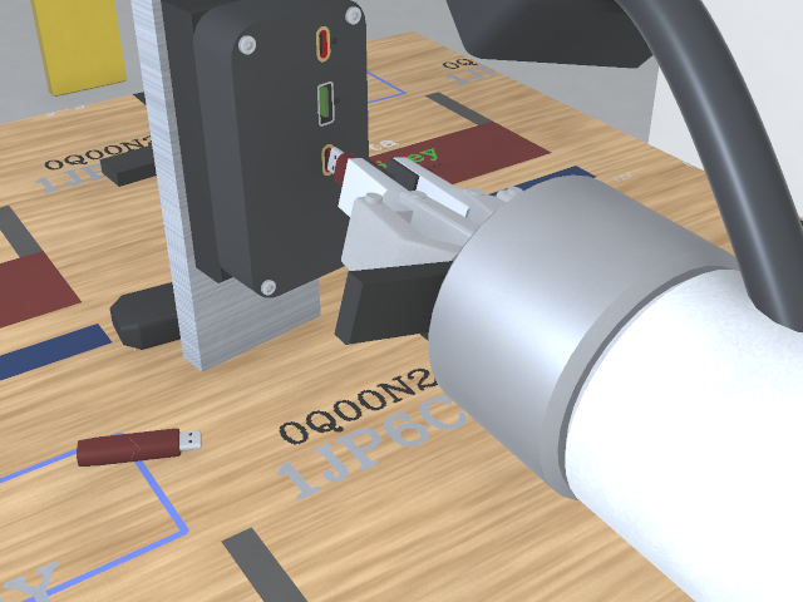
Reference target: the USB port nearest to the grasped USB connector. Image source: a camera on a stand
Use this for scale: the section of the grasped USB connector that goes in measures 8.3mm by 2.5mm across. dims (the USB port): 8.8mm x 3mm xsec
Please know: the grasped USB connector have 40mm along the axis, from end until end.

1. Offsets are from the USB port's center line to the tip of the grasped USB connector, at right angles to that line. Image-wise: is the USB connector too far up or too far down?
Too far up
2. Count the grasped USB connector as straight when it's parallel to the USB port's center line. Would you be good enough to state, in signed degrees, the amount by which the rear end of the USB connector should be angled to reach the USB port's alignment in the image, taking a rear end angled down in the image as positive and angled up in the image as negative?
-6°
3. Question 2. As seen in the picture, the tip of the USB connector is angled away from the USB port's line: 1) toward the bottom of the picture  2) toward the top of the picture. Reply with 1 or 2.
2
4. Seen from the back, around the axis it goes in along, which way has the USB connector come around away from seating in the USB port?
Clockwise
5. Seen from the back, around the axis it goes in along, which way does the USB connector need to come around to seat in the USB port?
Counterclockwise
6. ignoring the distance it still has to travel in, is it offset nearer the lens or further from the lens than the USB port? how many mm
nearer the lens, 1 mm
